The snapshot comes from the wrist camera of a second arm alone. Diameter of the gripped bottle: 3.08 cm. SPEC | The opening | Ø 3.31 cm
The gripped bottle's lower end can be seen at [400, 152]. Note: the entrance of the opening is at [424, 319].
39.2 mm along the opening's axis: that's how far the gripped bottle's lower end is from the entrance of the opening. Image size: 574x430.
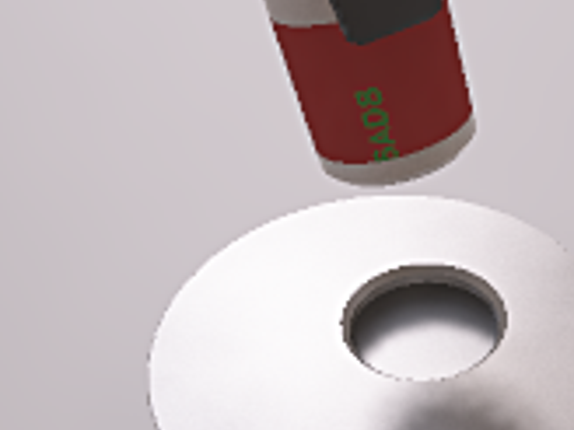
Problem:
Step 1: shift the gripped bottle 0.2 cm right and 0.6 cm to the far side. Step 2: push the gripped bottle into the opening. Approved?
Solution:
Not yet. That move goes the wrong way. Tilt the gripped bottle's tail end 10 deg right and 12 deg to the near side, pivoting on its bottom. Shift the gripped bottle 0.2 cm right and 0.6 cm to the near side. Then guide it straight in.
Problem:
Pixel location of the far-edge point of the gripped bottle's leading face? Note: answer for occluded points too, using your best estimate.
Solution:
[401, 124]
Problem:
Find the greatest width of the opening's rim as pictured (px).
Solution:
151
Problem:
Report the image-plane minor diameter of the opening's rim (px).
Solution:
106
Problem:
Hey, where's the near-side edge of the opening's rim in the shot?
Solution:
[429, 374]
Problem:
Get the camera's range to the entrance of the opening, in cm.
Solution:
22.1 cm
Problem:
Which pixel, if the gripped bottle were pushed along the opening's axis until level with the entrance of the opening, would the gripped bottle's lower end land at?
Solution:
[414, 300]
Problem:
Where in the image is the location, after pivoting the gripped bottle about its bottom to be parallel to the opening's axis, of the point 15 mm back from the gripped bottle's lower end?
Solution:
[394, 82]
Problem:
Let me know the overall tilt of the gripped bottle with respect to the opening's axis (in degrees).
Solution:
16
